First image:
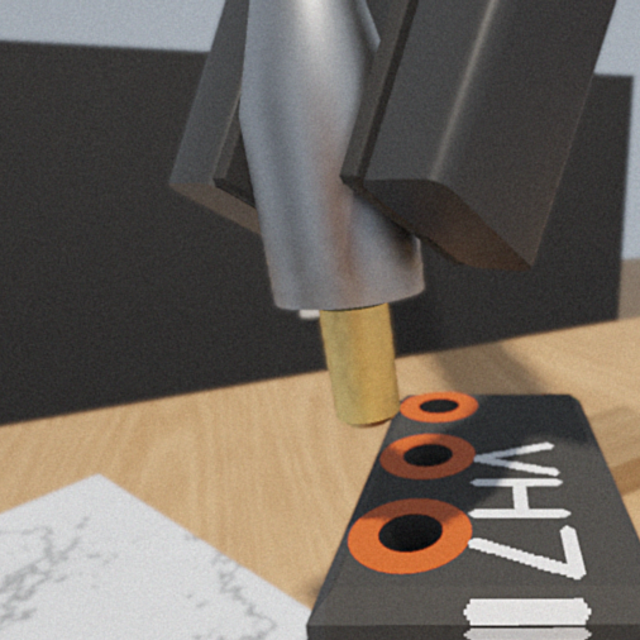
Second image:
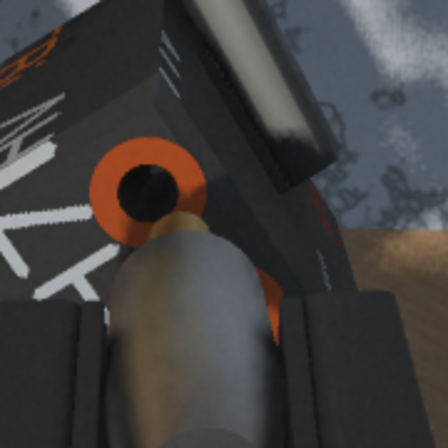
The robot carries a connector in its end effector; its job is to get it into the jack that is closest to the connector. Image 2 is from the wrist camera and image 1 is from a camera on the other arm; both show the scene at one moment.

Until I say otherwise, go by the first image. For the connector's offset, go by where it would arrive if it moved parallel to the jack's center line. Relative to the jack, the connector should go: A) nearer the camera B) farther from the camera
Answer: A
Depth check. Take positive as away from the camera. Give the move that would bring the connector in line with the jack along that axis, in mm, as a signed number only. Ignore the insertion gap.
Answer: -1.4
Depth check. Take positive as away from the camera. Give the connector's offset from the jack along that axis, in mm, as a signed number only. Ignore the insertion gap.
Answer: +1.4
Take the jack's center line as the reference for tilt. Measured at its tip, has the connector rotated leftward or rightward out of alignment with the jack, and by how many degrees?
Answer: Rightward, 3°
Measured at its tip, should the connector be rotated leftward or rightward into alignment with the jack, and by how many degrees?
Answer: Leftward, 3°
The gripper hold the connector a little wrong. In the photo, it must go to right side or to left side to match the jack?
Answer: Right side
